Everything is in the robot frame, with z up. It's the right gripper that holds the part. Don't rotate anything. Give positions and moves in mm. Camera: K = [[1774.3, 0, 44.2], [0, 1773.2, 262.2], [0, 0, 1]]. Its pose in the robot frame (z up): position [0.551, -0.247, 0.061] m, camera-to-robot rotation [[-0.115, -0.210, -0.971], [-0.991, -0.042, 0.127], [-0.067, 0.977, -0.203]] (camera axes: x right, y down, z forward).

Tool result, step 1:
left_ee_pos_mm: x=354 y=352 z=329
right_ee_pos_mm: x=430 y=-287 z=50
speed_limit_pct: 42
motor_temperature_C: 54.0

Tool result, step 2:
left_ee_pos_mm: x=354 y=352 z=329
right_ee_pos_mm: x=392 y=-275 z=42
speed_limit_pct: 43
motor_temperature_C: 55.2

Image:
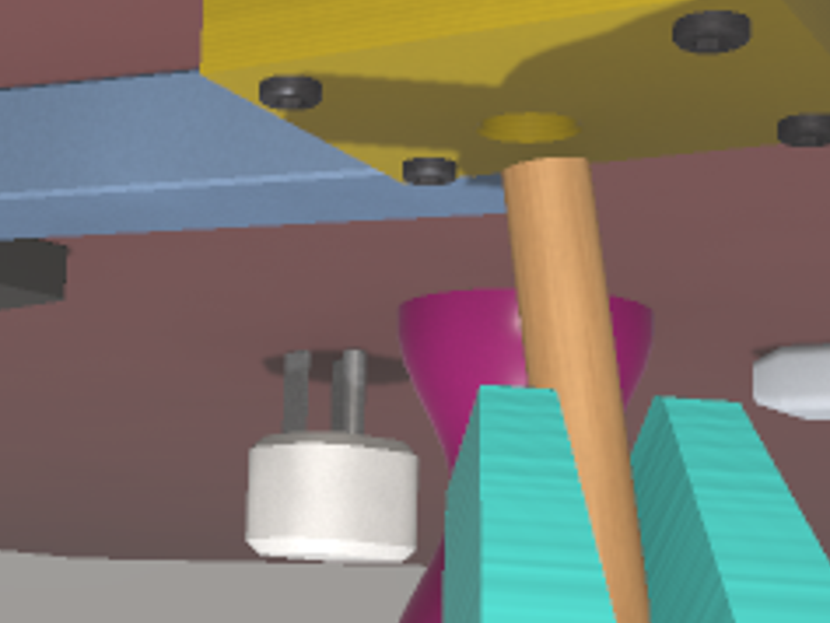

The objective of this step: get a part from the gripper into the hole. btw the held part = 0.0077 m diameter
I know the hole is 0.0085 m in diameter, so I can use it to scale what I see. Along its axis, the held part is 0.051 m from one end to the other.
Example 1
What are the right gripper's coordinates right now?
x=392 y=-275 z=42

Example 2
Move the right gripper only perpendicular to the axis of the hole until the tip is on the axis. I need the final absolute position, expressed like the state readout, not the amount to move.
x=395 y=-273 z=42

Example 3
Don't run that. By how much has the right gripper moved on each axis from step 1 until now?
x=-38 y=12 z=-8
